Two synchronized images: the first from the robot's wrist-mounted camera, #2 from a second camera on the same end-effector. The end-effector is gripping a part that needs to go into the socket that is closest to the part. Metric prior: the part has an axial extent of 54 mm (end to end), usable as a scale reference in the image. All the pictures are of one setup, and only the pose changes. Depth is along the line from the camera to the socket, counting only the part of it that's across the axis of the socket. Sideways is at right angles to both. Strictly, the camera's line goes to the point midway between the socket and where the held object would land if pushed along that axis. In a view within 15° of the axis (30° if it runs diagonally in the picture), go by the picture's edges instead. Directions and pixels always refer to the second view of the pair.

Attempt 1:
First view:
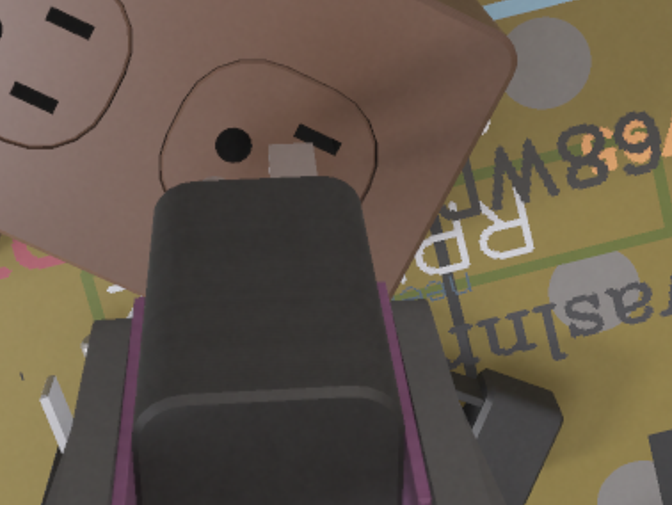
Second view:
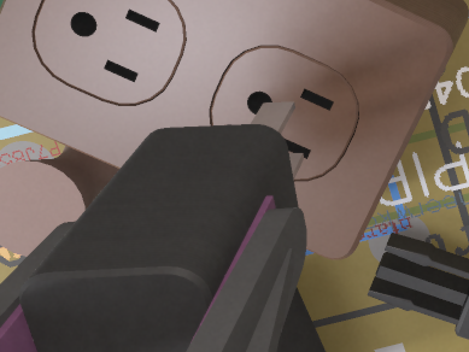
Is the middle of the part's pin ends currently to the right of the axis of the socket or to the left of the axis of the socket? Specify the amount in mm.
Left, 2 mm
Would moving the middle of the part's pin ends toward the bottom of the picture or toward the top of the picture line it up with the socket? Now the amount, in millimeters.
0 mm

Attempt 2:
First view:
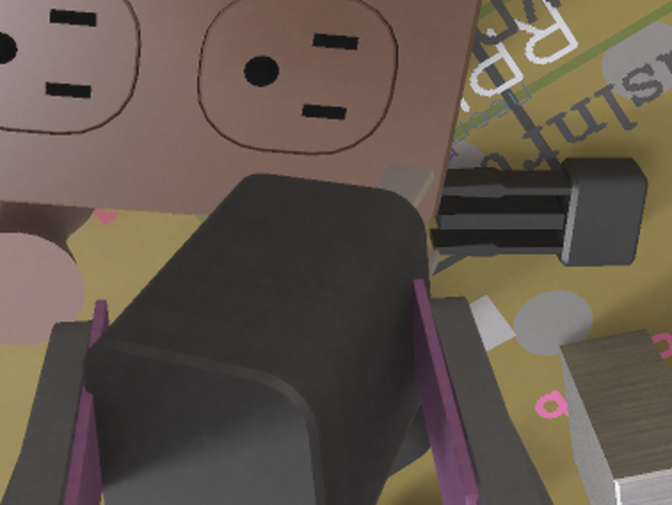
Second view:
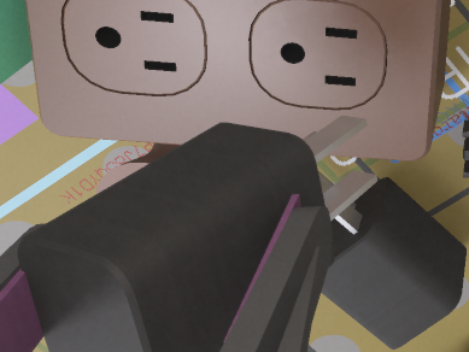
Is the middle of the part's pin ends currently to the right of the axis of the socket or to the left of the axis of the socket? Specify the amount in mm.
Right, 13 mm
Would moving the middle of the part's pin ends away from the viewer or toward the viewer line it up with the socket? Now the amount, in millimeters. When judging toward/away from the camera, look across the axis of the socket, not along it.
Toward, 2 mm

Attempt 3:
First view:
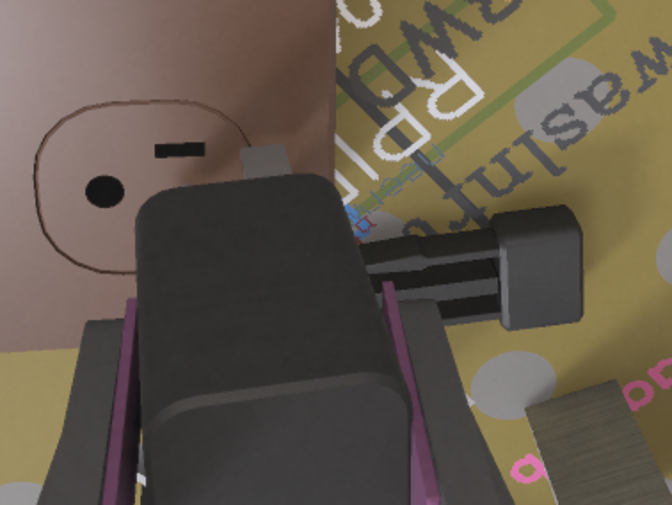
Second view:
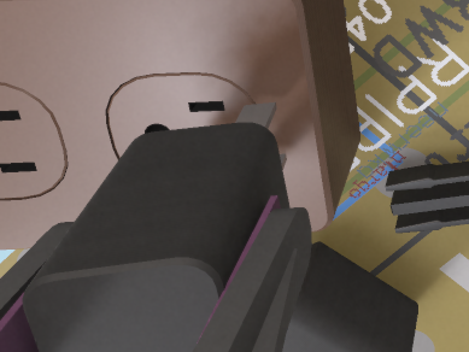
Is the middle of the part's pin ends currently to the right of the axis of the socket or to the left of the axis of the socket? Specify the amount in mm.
Right, 9 mm
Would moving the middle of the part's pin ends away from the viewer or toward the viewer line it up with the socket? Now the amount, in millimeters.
Away, 7 mm

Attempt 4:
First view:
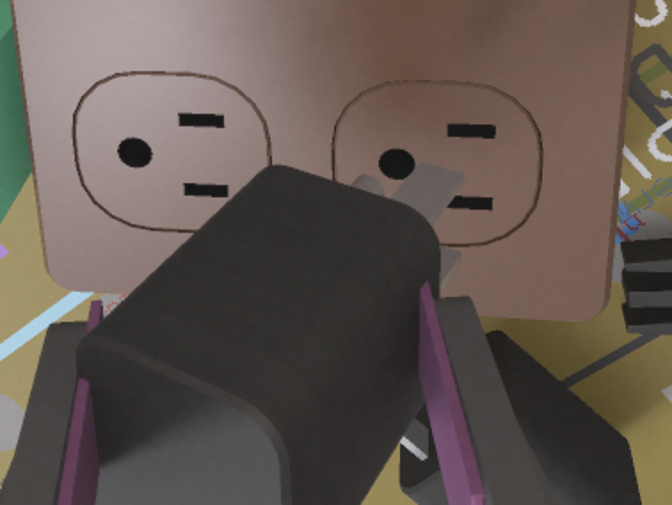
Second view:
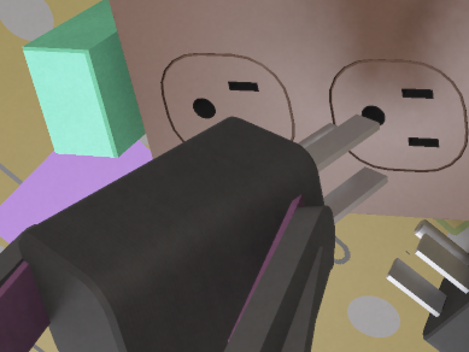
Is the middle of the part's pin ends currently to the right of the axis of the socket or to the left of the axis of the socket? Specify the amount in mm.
Left, 5 mm
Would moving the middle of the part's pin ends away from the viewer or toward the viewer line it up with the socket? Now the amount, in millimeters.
Away, 1 mm

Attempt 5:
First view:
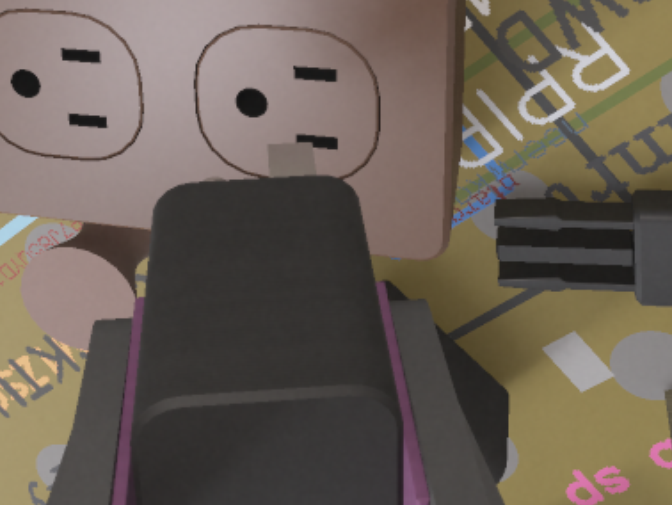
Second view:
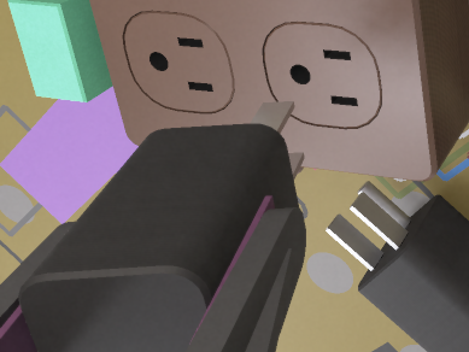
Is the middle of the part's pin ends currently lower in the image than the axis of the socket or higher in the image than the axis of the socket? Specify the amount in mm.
0 mm
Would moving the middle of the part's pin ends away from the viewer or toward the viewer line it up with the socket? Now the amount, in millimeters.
Away, 2 mm

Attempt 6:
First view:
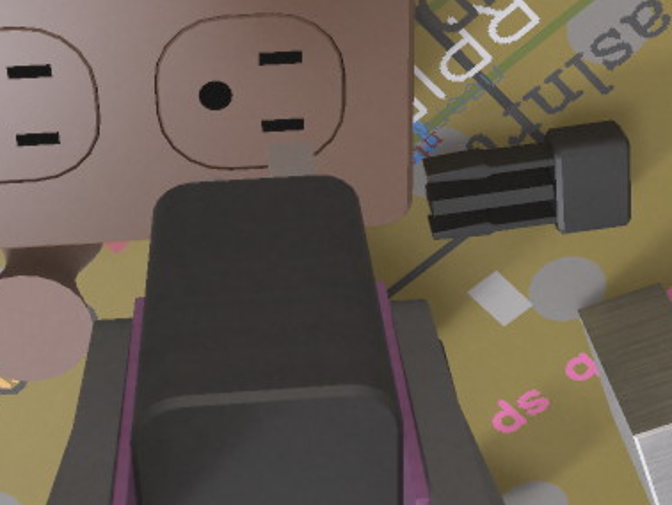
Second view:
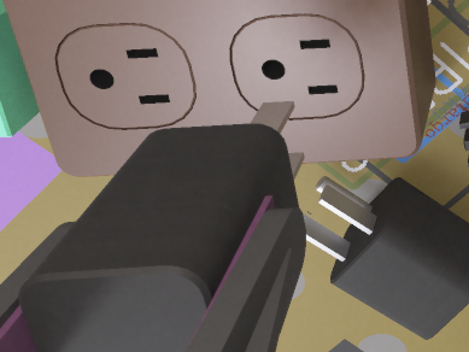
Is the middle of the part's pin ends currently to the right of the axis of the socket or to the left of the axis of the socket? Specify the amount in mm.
0 mm
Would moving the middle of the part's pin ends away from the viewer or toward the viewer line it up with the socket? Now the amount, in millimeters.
0 mm
